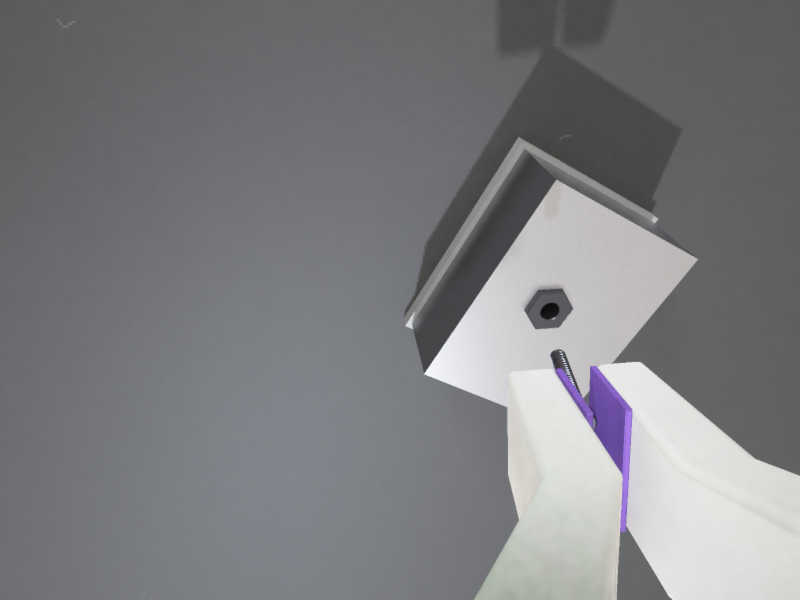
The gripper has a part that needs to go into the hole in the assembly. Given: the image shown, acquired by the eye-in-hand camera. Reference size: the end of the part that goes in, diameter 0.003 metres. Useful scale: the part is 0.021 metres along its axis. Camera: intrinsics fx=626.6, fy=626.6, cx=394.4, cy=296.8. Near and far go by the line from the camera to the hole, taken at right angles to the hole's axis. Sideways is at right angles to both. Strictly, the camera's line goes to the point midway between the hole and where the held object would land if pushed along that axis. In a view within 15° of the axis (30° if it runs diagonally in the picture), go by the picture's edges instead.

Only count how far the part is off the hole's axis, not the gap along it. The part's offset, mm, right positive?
-3.3 mm

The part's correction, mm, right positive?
3.3 mm

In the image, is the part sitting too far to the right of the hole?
No

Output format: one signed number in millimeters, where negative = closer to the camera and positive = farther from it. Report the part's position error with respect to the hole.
-5.9

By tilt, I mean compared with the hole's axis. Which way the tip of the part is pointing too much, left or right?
It points too much to the right.

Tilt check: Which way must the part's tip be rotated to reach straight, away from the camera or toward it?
The tip must be rotated 8.8° toward the camera.
